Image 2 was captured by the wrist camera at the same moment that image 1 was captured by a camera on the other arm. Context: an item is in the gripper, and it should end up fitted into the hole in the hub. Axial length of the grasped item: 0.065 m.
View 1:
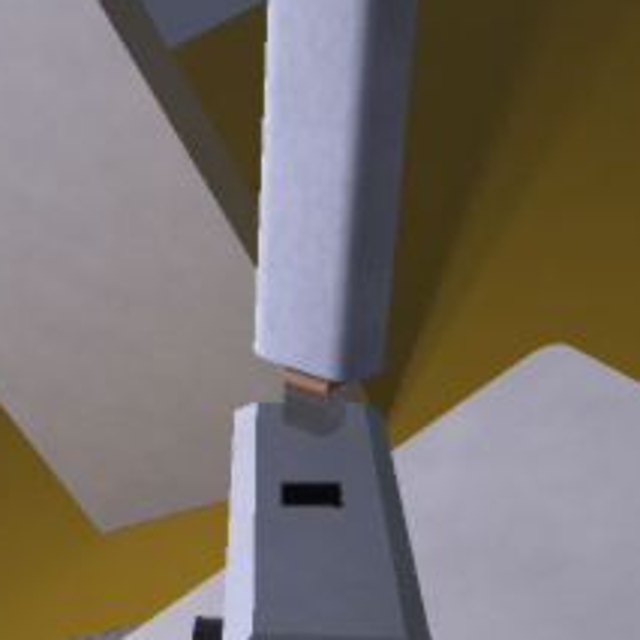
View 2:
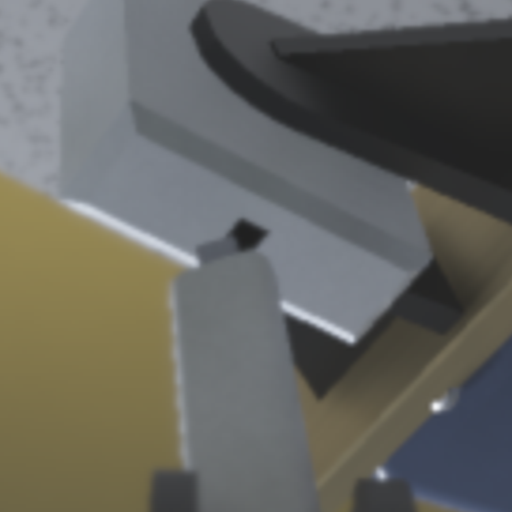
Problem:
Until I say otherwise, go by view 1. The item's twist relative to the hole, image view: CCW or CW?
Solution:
CW
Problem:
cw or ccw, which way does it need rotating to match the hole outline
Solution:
ccw
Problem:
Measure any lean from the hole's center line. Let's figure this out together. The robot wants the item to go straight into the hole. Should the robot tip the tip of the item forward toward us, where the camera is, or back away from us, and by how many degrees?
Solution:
Back away from us, 2 degrees.
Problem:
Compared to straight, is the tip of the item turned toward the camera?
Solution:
Yes
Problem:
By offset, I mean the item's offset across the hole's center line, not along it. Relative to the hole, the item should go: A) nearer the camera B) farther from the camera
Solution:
A
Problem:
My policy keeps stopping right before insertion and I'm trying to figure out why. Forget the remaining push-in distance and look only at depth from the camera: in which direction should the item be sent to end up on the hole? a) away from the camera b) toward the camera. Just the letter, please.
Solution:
b
